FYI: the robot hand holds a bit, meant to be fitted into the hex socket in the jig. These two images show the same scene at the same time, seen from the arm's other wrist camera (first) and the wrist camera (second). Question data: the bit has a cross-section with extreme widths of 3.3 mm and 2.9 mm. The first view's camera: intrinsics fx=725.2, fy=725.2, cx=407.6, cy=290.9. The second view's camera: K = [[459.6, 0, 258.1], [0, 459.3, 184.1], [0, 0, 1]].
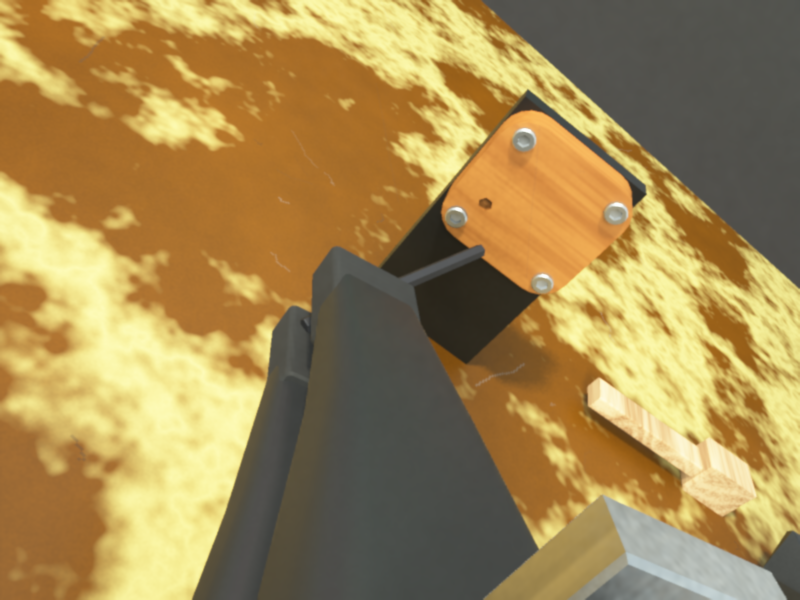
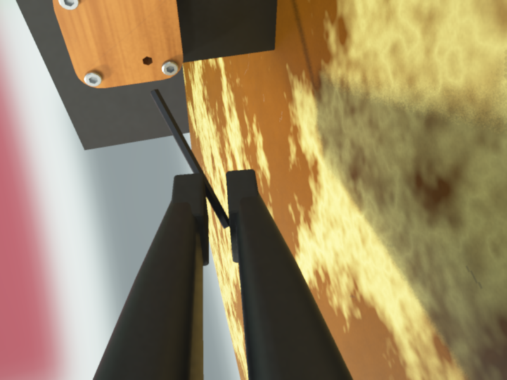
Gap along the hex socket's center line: 2.23 cm
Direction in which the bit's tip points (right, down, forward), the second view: [-0.49, -0.87, 0.10]
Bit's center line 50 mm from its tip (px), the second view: (224, 220)

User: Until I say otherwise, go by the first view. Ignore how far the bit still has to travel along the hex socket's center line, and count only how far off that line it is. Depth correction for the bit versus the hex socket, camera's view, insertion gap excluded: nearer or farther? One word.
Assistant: nearer

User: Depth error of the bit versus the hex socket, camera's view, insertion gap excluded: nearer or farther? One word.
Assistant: farther
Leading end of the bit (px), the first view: (481, 250)
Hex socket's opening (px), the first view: (485, 204)
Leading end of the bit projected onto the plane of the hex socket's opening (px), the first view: (493, 211)
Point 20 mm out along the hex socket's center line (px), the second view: (154, 93)
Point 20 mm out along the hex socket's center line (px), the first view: (473, 238)
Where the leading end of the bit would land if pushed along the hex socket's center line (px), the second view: (146, 54)

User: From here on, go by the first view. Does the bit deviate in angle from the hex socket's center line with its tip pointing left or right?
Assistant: Right
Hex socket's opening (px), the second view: (147, 60)
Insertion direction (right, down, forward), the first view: [0.23, -0.52, 0.83]
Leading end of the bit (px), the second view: (153, 91)

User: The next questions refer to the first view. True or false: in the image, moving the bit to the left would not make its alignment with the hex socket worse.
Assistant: True

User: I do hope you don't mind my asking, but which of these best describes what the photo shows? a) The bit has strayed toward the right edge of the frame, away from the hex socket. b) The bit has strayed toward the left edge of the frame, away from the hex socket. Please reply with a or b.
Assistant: a
